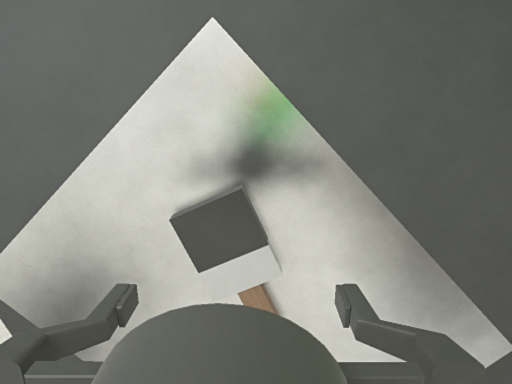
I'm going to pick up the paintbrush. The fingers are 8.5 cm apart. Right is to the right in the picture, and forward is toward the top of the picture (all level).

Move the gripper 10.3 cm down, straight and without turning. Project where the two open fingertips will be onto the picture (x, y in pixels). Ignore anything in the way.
(186, 212) and (304, 212)

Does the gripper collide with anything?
Yes.

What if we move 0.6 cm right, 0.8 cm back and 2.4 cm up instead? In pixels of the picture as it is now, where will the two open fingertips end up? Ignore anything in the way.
(134, 347) and (363, 348)

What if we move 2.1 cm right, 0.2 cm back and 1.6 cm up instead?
(178, 322) and (398, 322)

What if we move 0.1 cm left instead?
(135, 293) and (331, 293)

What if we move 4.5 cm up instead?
(87, 377) and (367, 378)

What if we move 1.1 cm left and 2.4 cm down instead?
(133, 265) and (303, 265)

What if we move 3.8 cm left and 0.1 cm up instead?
(48, 294) and (245, 294)

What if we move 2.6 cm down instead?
(155, 263) and (323, 263)
